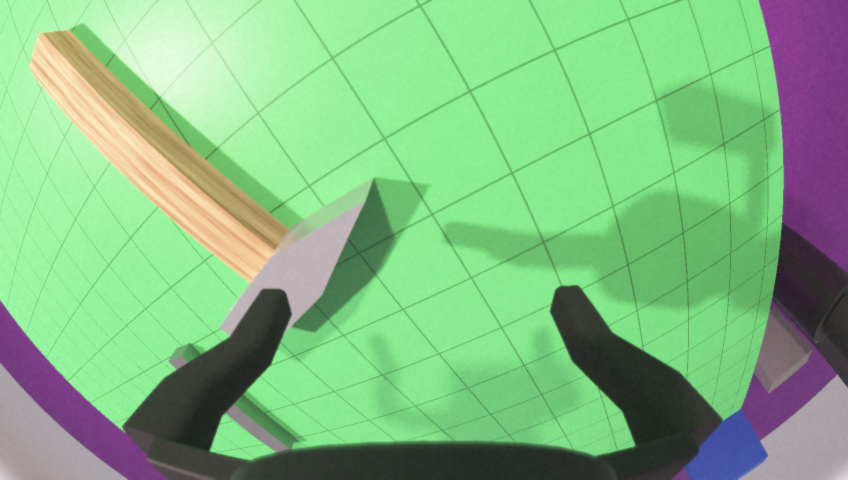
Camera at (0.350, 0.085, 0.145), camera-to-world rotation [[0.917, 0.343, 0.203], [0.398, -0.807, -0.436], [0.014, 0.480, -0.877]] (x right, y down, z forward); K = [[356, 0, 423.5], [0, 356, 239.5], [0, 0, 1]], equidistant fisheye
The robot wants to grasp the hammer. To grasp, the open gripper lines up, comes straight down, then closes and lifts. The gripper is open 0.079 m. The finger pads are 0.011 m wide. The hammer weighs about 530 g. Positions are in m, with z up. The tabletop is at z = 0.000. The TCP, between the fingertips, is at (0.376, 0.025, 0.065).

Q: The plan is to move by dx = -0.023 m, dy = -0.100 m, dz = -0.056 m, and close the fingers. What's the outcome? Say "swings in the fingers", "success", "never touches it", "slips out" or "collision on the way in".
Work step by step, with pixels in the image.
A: Open fingertips: (252, 349) and (381, 356)
Their height above the table: 0.010 m
Way in: clear.
Between the pads: nothing. They close 0.008 m to the side of it.
Answer: never touches it
